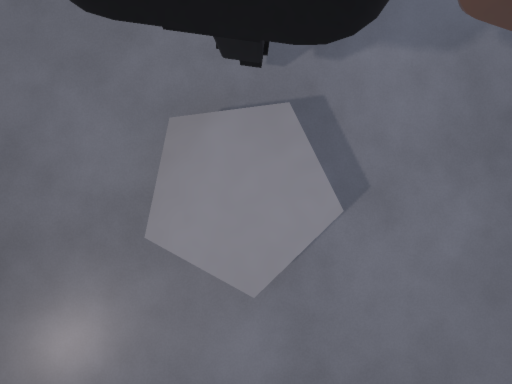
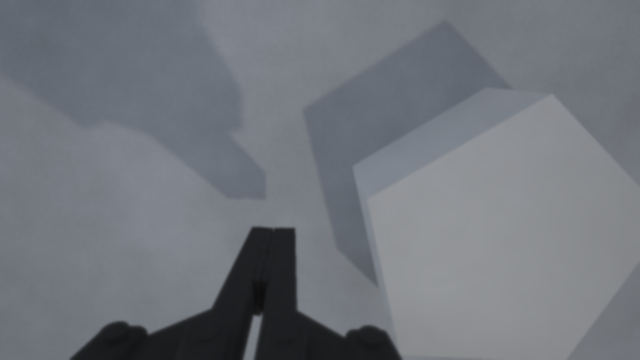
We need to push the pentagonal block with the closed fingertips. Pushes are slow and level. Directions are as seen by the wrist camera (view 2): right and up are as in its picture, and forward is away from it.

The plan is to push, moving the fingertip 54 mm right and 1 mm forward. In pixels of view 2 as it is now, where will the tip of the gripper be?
(445, 240)

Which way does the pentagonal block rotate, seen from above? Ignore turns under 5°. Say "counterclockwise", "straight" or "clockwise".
straight
